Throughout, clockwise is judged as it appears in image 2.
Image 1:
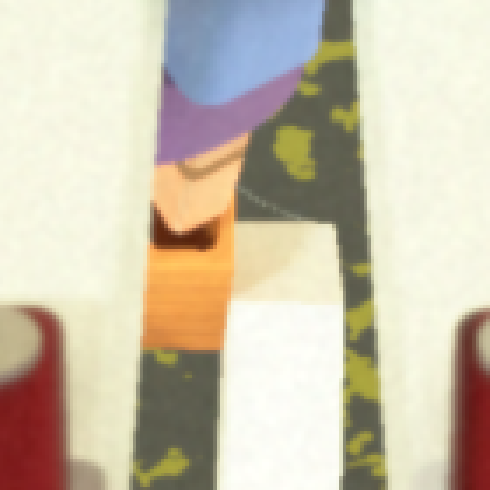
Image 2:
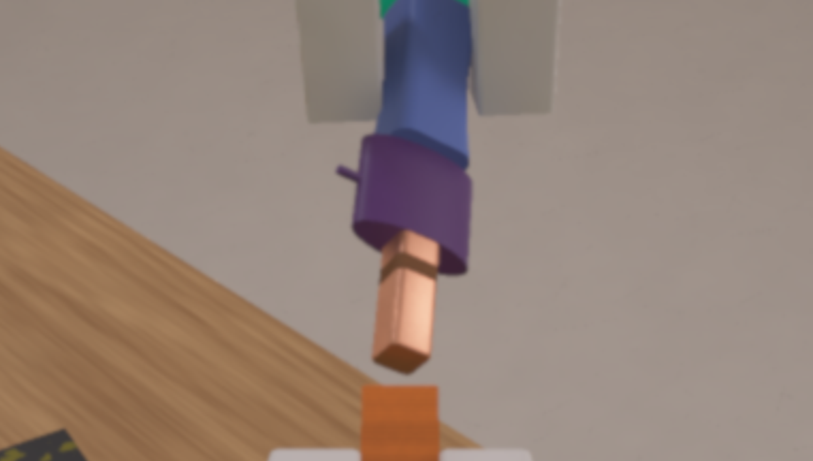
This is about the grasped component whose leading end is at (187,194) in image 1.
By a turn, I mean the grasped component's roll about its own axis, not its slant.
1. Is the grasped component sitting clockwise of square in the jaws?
Yes
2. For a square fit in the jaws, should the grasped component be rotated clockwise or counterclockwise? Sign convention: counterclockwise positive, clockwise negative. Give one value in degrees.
+32
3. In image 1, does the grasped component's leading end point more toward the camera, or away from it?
Away
